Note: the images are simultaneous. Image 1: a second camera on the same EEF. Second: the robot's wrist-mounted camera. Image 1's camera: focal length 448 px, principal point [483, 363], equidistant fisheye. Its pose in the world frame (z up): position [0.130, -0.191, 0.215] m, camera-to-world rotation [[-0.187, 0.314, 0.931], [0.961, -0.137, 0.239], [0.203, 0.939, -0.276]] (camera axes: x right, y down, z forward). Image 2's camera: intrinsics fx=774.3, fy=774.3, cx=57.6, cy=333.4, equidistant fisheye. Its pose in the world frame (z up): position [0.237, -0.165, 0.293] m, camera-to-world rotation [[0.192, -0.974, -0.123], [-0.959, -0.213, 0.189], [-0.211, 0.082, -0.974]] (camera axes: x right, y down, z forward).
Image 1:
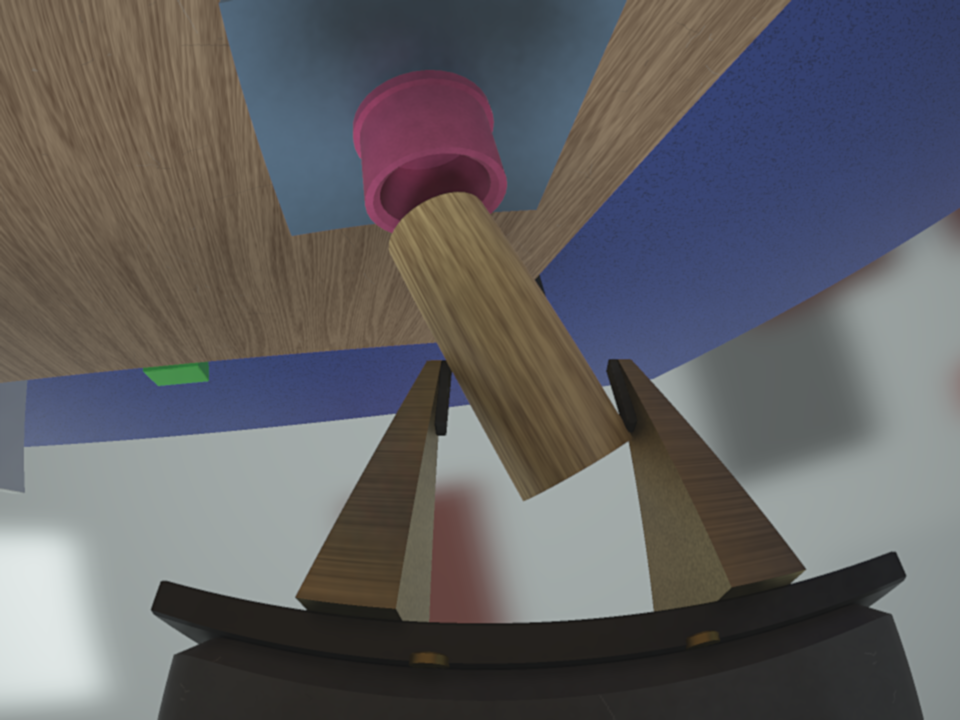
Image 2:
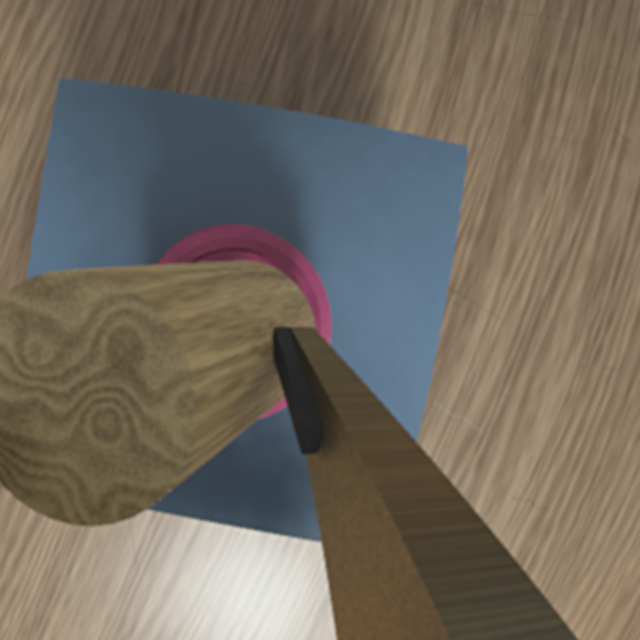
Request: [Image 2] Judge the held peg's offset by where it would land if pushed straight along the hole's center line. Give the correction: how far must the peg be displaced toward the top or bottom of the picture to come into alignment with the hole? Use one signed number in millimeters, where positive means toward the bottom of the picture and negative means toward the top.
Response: -0.8 mm
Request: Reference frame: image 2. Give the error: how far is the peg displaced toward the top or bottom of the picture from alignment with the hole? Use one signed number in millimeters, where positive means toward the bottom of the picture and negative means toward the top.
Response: +0.8 mm
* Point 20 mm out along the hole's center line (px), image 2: [236, 333]
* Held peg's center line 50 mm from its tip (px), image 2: [140, 375]
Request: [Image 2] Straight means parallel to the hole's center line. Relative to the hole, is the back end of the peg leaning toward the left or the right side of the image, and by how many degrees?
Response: Toward the left side, 16 degrees
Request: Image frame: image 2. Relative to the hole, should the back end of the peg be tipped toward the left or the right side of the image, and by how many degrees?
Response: Toward the right side, 16 degrees
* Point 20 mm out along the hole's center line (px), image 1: [449, 258]
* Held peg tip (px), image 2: [243, 334]
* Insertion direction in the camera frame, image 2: [0.21, -0.08, 0.97]
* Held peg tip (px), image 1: [437, 231]
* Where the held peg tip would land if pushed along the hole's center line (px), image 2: [242, 329]
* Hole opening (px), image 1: [436, 197]
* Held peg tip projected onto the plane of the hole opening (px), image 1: [430, 196]
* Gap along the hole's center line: 11.7 mm
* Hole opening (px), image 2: [234, 325]
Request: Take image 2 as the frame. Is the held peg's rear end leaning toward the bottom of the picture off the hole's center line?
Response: Yes
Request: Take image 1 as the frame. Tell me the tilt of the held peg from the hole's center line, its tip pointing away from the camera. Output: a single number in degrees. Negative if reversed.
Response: +1
